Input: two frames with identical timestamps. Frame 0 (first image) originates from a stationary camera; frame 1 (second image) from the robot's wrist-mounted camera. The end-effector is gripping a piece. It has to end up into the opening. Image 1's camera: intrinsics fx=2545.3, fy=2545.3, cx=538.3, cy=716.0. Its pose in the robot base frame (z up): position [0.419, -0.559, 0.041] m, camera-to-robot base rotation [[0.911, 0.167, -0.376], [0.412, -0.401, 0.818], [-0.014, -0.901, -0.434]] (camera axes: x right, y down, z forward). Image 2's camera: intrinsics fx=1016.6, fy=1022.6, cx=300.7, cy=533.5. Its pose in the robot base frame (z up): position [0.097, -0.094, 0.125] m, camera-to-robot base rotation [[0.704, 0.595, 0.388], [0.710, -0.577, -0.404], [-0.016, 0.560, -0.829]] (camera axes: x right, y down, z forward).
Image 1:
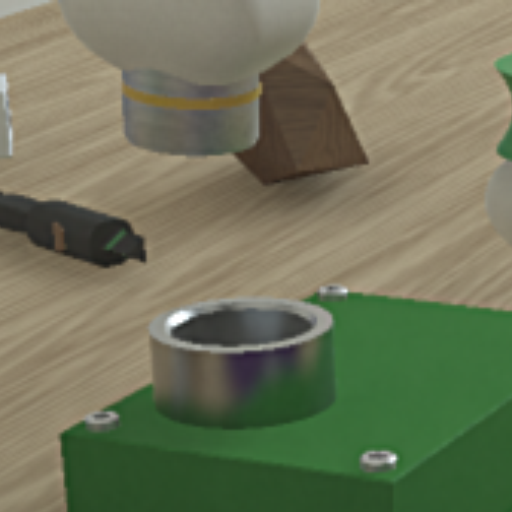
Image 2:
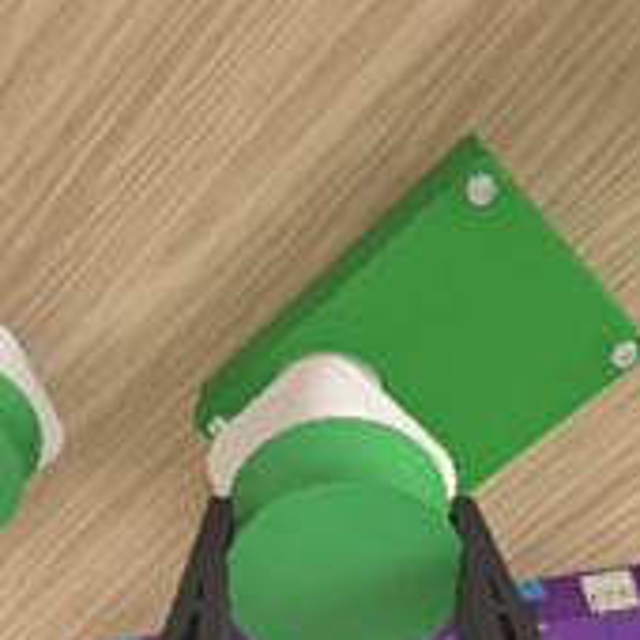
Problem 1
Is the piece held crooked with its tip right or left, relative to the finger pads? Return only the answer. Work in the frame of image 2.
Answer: left
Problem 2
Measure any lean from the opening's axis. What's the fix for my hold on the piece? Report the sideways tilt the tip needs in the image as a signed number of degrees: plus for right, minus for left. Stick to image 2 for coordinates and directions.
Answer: 3°
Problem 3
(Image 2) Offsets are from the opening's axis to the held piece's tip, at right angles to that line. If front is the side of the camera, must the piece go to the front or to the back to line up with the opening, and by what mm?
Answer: To the back, 24.2 mm.
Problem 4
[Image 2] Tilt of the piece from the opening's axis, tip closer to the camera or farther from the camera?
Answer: closer
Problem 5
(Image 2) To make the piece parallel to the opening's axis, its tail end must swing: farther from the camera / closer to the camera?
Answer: closer
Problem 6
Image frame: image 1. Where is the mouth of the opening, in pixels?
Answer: (240, 323)
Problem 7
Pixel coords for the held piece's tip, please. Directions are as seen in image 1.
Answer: (191, 138)
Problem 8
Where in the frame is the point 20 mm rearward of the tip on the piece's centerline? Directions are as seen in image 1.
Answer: (190, 28)
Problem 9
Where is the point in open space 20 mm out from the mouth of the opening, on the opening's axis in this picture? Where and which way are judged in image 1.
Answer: (233, 214)
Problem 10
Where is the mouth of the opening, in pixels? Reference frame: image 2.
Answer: (327, 438)
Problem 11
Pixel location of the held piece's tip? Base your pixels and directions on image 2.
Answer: (325, 402)
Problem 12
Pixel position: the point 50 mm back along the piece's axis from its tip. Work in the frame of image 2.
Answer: (341, 553)
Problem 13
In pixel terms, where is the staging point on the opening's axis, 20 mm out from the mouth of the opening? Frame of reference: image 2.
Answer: (328, 481)
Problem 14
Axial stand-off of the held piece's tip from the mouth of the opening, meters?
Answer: 0.0286 m
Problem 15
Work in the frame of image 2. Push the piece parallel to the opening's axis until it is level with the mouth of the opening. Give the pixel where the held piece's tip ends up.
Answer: (324, 346)
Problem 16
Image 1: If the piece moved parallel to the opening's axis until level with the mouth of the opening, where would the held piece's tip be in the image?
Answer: (202, 289)
